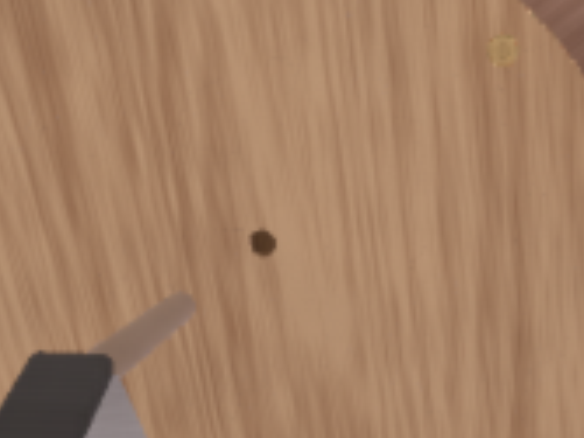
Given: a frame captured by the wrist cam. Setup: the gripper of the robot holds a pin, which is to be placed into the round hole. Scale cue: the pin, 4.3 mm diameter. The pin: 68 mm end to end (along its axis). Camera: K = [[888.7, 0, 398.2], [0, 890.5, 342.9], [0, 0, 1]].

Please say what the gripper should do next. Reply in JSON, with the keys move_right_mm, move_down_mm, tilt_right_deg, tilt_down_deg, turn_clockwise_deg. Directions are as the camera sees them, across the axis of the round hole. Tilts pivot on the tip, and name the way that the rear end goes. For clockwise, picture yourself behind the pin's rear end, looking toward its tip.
{"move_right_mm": 5.2, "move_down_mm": 1.1, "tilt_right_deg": -1, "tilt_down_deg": 8, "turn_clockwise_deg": 0}

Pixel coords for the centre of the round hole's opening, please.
[262, 243]

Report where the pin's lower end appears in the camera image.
[180, 306]

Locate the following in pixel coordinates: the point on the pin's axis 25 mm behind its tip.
[127, 347]

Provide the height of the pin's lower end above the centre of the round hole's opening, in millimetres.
39 mm

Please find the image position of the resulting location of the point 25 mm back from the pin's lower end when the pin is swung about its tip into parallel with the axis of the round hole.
[126, 377]

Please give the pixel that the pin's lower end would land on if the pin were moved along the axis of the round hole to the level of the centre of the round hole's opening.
[233, 237]
